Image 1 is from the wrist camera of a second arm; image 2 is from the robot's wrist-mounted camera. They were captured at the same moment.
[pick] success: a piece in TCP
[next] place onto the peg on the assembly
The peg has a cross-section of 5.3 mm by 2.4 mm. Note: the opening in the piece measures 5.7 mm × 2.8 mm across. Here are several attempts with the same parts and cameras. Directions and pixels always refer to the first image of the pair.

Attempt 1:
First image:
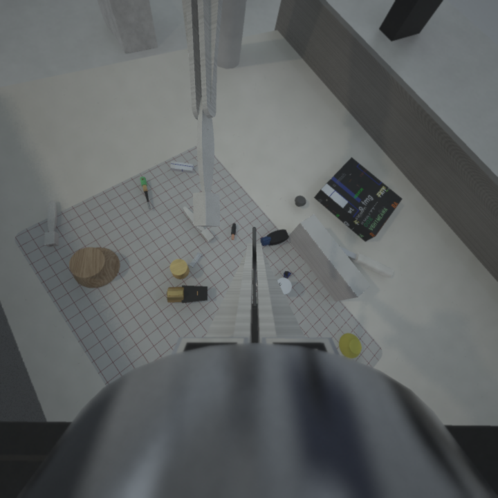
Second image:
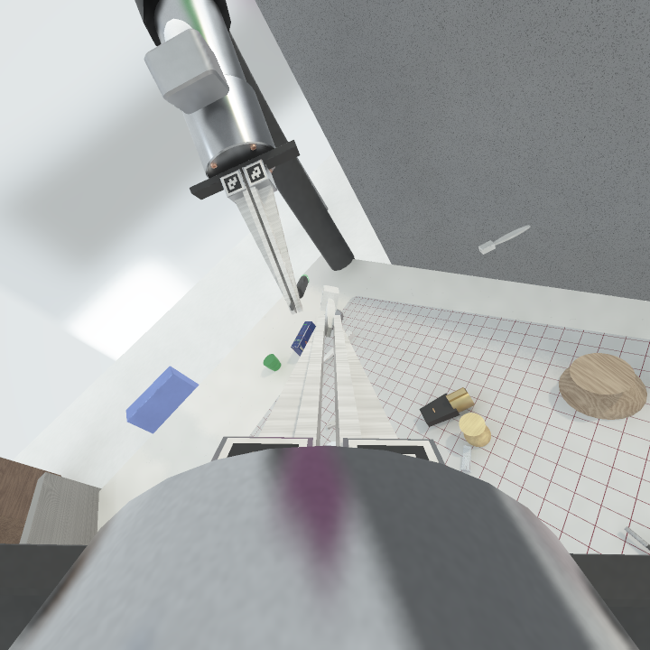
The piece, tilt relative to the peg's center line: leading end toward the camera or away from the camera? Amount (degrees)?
0°

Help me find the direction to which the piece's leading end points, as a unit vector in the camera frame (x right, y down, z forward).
[0.01, 1.00, 0.05]

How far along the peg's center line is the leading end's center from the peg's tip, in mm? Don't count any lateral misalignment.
0.7 mm

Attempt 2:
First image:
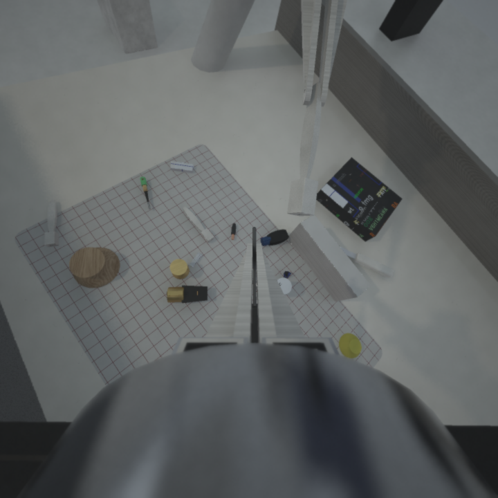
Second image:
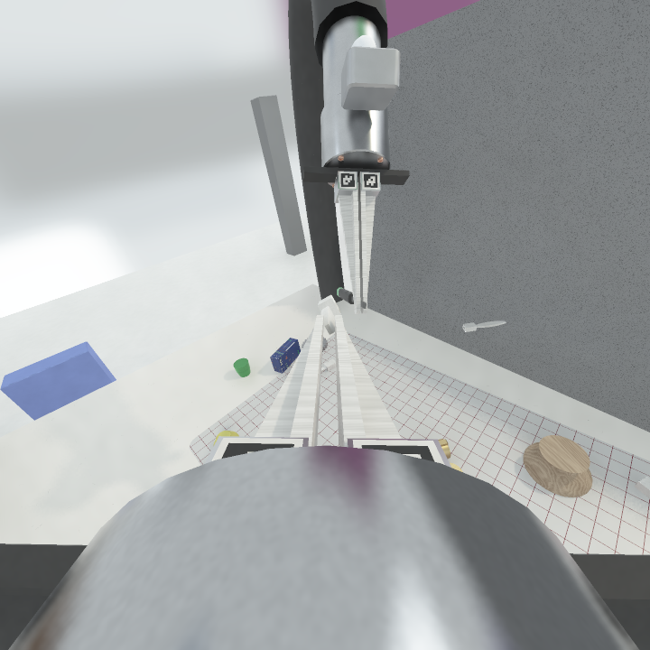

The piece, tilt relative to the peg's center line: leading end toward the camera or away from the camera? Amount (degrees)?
1° toward

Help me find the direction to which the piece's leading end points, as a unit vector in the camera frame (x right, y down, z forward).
[-0.11, 0.99, 0.04]

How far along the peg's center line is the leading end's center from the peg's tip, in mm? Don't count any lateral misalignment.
8.0 mm

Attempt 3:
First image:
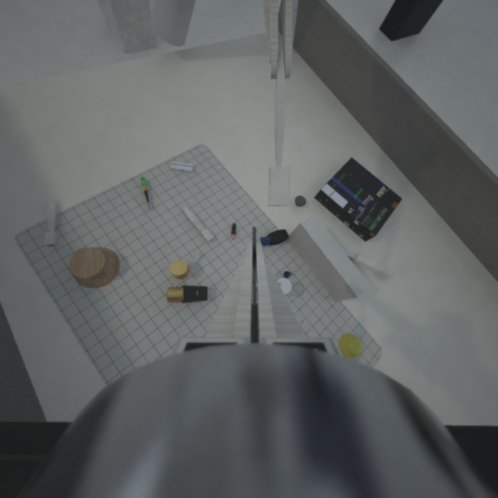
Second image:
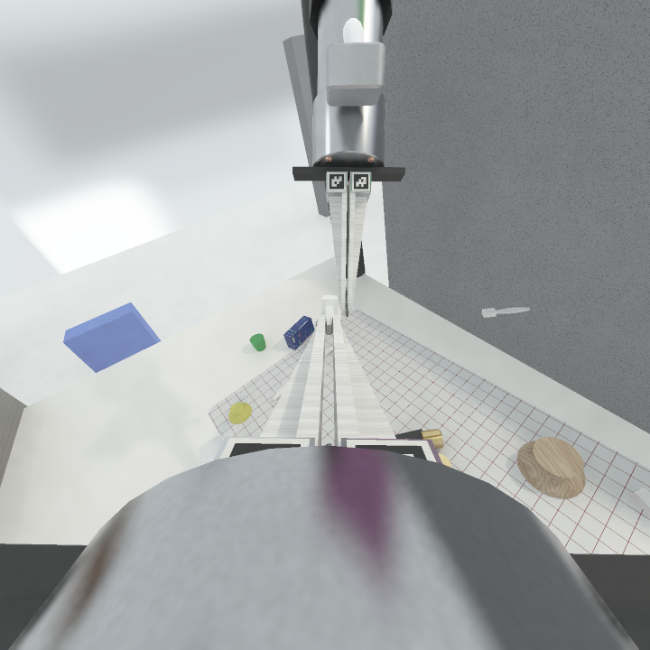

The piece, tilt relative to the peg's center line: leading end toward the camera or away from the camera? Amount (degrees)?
6° away

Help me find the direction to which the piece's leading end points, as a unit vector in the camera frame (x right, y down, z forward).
[0.00, 0.99, 0.15]

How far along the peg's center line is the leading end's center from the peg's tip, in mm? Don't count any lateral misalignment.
12.5 mm

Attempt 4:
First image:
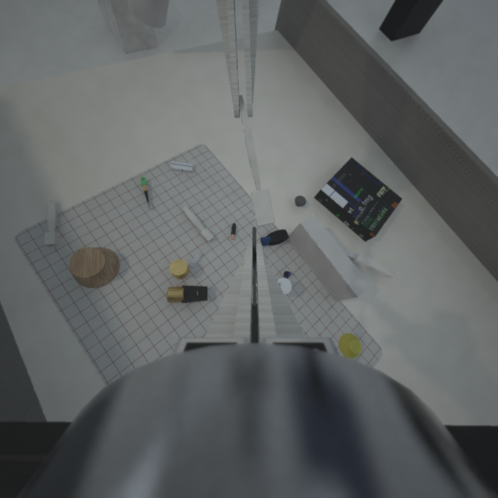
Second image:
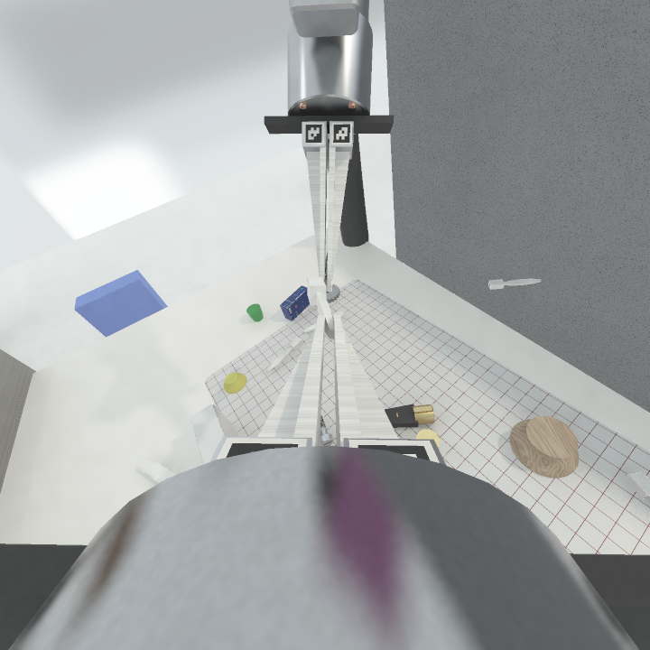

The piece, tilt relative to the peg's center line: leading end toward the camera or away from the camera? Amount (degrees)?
1° away

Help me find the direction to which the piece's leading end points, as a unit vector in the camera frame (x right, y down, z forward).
[0.20, 0.98, 0.05]

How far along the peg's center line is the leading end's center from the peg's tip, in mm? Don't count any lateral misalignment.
1.3 mm
